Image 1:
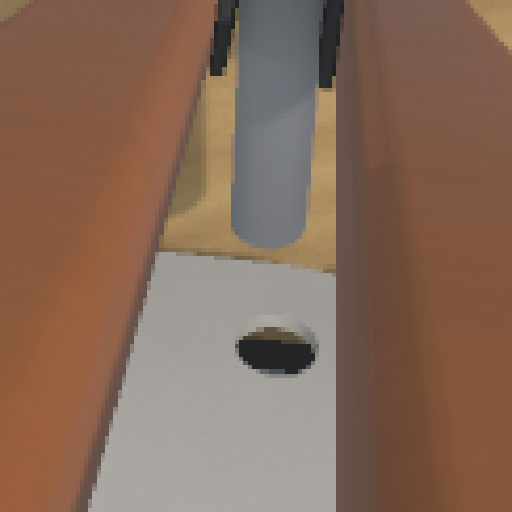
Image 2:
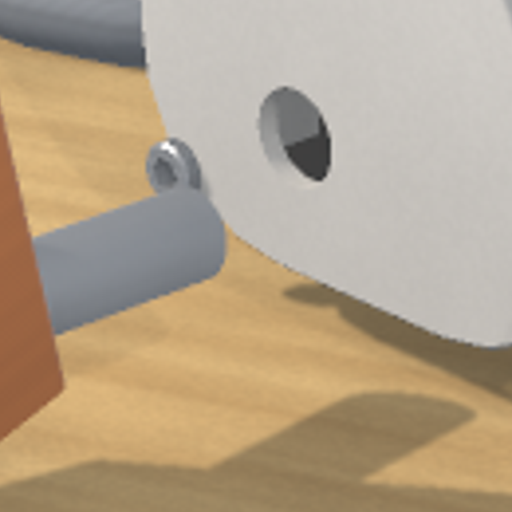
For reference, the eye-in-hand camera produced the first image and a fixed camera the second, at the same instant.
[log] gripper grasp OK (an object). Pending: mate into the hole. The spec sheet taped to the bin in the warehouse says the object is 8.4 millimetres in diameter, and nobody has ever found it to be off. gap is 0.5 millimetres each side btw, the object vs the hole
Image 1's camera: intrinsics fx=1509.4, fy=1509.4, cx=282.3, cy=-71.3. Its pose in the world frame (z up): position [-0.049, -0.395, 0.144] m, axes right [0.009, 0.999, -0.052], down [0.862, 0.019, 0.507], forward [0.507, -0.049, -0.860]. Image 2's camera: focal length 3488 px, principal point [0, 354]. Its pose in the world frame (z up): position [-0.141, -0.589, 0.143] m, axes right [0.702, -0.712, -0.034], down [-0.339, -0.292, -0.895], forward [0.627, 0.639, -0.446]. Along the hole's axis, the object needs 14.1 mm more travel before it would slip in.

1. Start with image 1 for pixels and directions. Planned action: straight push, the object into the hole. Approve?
No. Swing the object's tail end 2° to the right and 3° away from the viewer, pivoting on its tip. Move the object 2.7 mm to the right and 3.8 mm toward the viewer. Then guide it straight in.
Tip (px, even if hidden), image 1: [268, 224]
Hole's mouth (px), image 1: [276, 344]
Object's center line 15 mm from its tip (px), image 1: [274, 121]
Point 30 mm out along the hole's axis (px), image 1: [304, 136]
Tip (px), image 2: [196, 232]
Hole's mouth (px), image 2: [294, 138]
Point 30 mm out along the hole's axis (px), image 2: [35, 234]
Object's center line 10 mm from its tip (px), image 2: [113, 262]
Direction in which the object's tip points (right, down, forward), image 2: [0.75, -0.28, 0.61]
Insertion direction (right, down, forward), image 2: [0.77, -0.31, 0.55]
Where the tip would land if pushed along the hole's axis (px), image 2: [314, 186]
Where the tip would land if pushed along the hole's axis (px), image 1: [256, 317]
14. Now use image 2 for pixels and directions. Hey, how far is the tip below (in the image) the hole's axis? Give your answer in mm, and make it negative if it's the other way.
4.6
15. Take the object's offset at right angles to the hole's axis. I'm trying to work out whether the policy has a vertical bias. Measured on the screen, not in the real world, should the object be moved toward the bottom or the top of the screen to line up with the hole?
Top
